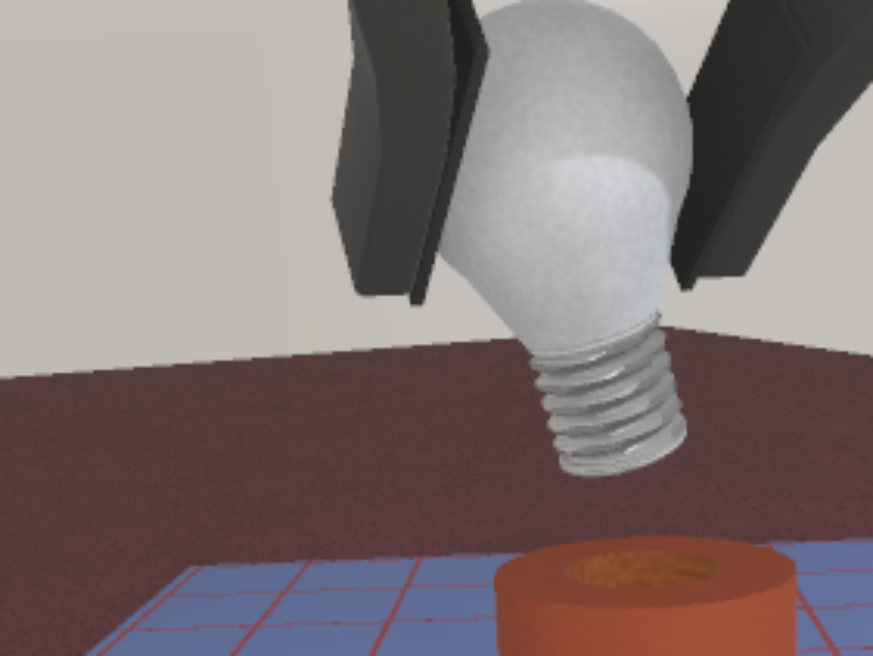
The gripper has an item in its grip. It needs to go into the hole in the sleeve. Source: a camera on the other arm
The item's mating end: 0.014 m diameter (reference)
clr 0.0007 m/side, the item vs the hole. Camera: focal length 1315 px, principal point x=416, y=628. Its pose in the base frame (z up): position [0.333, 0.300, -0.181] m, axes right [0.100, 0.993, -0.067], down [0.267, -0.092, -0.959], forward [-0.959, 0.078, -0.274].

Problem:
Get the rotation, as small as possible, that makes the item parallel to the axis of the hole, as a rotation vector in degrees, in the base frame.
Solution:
[-15, -9, 0]
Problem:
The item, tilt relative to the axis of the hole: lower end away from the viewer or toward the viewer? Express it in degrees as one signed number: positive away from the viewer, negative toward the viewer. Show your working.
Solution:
If it were straight, the item would be seen about 81° from end-on
It's seen about 69° from end-on
Its top leans 81 - 69 = 12° toward the viewer, so its lower end points away from the viewer
So: +12
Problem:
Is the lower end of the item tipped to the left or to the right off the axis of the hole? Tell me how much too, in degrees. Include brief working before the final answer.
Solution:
Lower end at x=623, y=449
30 mm back along its center line: x=548, y=160
If it were straight, that would be at x=615, y=144
The difference has a component of 66.0 px to the left
At about 10.49 px/mm, that's 66.0 / 10.49 = 6.3 mm
Its top leans asin(6.3 / 30) = 12° that way, so its lower end points to the right
So: right, 12°
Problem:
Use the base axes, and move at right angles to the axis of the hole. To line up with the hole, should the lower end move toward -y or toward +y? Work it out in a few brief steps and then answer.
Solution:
Move to the right ≈ 1.7 mm, along [0.25, 0.97, 0.00]
Move away from the viewer ≈ -11.0 mm, along [-0.97, 0.25, 0.00]
y: 1.7 × 0.97 + -11.0 × 0.25 = -1.1 mm
So: -y
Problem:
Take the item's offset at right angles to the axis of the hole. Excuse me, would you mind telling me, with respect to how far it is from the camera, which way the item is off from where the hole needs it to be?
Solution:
Too far from the camera
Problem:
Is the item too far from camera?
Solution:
Yes
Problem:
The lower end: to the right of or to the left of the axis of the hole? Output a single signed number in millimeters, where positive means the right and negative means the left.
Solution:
-1.7
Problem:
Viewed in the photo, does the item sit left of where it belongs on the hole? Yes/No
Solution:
Yes
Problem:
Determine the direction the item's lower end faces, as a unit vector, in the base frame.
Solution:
[-0.15, 0.26, -0.95]
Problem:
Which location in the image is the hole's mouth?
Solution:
x=642, y=568
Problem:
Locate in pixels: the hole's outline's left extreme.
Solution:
x=564, y=570
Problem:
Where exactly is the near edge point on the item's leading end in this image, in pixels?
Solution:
x=626, y=473
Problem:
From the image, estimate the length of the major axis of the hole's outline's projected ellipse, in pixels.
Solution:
158 px
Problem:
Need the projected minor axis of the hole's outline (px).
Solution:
37 px
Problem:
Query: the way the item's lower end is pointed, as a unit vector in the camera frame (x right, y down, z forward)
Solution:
[0.30, 0.85, 0.43]
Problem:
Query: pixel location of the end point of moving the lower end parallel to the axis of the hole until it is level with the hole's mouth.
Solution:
x=625, y=544
